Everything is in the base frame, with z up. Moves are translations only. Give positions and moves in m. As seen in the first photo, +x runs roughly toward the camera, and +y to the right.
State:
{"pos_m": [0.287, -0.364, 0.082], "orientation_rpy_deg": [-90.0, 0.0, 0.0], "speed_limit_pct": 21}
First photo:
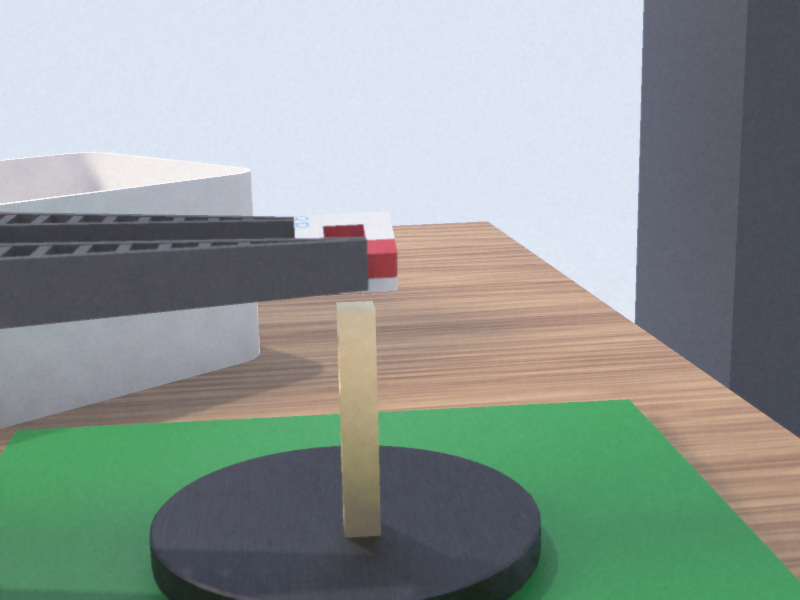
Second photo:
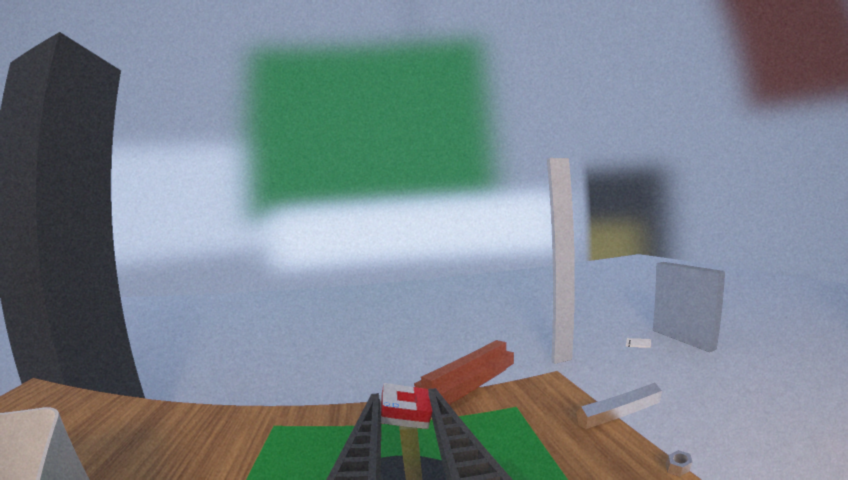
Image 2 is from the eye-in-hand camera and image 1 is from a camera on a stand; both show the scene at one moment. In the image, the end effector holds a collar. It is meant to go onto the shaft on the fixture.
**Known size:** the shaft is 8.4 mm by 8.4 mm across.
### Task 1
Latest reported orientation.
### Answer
[-90.0, 0.0, 0.0]
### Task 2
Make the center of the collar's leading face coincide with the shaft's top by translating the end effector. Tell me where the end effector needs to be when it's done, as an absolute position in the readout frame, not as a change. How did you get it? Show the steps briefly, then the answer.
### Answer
Now at [0.287, -0.364, 0.082]
Move by [0.002, 0.002, -0.007]
x: 0.287 + 0.002 = 0.289
y: -0.364 + 0.002 = -0.362
z: 0.082 - 0.007 = 0.075
So: [0.289, -0.362, 0.075]
